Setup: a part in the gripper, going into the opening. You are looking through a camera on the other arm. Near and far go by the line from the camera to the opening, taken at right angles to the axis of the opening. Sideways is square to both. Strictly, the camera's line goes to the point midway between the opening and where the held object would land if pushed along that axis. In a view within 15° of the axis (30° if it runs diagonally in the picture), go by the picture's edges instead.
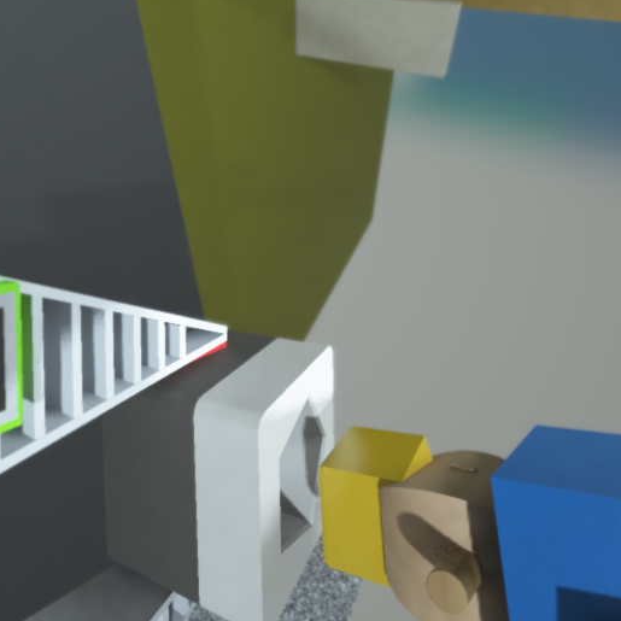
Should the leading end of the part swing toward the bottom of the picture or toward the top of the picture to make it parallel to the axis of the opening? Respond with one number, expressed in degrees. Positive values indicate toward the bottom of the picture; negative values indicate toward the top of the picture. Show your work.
Leading end at x=344, y=498
30 mm back along its center line: x=545, y=546
If it were straight, that would be at x=549, y=566
The difference has a component of 18.6 px toward the top of the picture
At about 8.05 px/mm, that's 18.6 / 8.05 = 2.3 mm
Its rear end leans asin(2.3 / 30) = 4° that way, so its leading end points toward the bottom of the picture
=> -4

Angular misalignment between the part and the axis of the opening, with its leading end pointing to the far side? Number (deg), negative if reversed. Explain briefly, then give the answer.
If it were straight, the part would be seen about 77° from end-on
It's seen about 67° from end-on
Its rear end leans 77 - 67 = 10° to the near side, so its leading end points to the far side
=> 10

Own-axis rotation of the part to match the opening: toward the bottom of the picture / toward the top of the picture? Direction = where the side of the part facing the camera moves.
Down

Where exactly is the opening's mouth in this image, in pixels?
x=303, y=471

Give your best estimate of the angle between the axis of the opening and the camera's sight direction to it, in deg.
73 degrees

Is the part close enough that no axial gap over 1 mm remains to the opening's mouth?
No

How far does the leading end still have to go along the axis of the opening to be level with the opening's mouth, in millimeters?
7.7 mm

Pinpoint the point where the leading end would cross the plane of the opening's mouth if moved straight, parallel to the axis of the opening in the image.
x=303, y=485
